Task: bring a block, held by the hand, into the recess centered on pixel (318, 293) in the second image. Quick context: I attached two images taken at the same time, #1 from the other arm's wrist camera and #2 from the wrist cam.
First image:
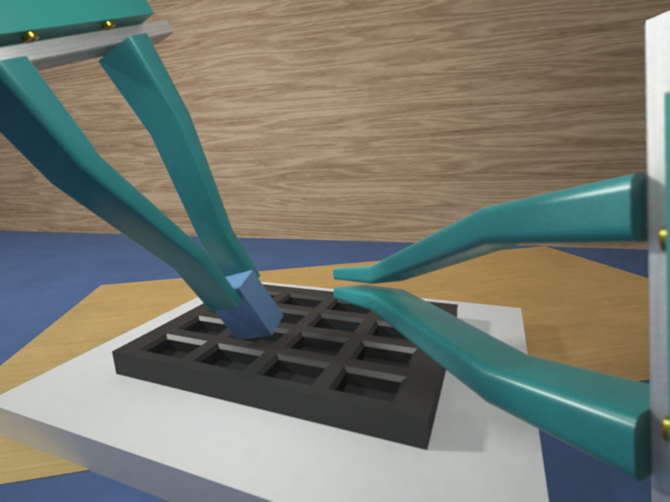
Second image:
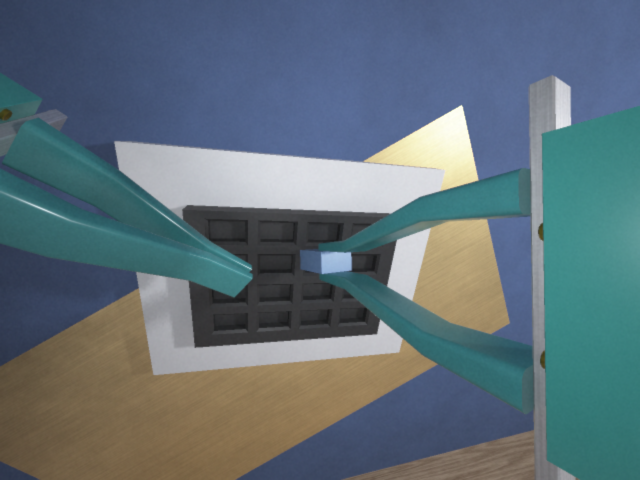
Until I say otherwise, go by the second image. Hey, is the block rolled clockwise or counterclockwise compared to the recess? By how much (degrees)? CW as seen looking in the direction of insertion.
0°
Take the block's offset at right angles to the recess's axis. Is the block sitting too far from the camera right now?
No
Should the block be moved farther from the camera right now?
Yes
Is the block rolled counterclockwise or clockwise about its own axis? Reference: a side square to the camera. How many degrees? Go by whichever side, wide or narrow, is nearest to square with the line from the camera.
counterclockwise, 10°
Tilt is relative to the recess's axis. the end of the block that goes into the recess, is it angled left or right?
left
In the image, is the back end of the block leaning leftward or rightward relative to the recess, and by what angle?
Rightward, 24°
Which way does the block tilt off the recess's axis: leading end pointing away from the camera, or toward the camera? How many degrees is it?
away, 12°
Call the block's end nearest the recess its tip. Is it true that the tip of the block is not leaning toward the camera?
Yes
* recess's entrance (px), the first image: [282, 315]
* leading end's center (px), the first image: [260, 327]
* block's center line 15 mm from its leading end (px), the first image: [245, 307]
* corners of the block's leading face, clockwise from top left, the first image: [249, 321], [283, 315], [272, 335], [237, 340]
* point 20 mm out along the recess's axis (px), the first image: [279, 284]
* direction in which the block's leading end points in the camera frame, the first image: [0.44, 0.80, 0.41]
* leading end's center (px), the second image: [314, 258]
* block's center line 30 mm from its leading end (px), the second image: [336, 261]
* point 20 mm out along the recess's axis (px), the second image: [323, 306]
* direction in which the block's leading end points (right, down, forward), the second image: [-0.51, 0.00, 0.86]
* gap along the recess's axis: 9 mm
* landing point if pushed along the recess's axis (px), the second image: [312, 253]
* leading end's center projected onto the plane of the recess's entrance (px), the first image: [261, 343]
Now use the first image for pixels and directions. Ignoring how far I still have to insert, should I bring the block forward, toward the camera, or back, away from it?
I should bring it back.
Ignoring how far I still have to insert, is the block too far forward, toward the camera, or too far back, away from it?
It's too far forward.
